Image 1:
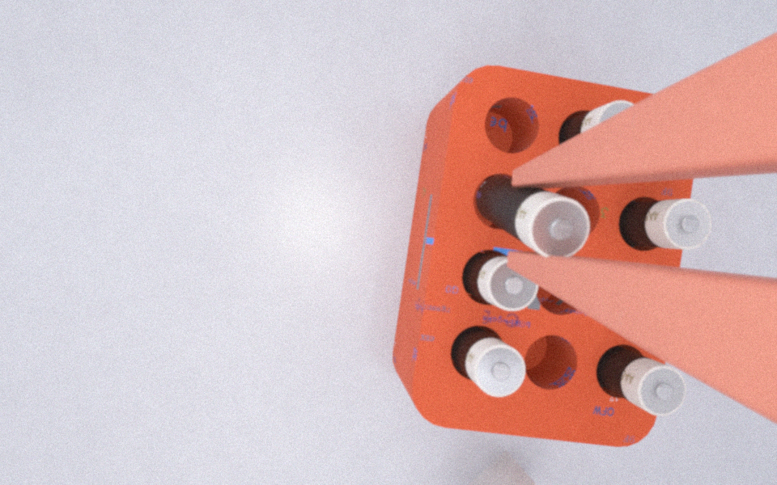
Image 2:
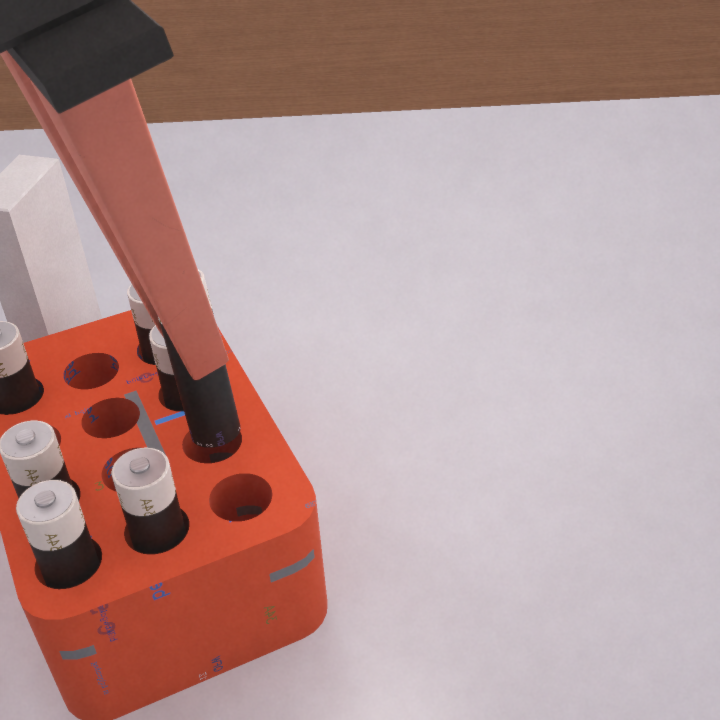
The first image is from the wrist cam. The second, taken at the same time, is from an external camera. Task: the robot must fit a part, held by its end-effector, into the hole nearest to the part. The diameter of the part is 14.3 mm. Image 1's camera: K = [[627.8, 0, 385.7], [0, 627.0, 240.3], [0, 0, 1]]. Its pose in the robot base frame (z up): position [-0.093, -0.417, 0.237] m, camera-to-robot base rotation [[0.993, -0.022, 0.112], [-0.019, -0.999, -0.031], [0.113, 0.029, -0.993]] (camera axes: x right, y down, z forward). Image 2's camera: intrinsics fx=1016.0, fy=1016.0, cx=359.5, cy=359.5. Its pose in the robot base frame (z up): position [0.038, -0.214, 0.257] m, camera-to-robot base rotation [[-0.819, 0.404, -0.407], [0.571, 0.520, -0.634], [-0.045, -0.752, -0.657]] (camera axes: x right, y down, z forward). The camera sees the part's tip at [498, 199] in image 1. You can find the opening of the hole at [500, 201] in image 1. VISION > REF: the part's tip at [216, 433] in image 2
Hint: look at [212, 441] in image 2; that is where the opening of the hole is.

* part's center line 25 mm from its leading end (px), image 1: [524, 211]
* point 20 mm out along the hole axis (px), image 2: [202, 390]
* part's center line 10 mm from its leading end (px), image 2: [209, 404]
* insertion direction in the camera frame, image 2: [0.04, 0.75, 0.66]
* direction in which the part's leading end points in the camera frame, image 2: [0.13, 0.84, 0.53]
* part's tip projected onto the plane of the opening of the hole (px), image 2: [217, 440]
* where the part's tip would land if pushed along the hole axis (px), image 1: [495, 199]
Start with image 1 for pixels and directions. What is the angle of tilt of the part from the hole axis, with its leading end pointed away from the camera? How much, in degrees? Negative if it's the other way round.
2
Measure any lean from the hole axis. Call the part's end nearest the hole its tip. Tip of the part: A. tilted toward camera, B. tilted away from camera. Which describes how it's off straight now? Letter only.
B
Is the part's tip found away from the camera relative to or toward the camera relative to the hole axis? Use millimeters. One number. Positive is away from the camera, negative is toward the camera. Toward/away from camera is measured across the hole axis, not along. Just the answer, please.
-1.4
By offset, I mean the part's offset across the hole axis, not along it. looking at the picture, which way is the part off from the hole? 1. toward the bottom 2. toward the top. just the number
2
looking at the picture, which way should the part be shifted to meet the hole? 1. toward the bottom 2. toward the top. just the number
1
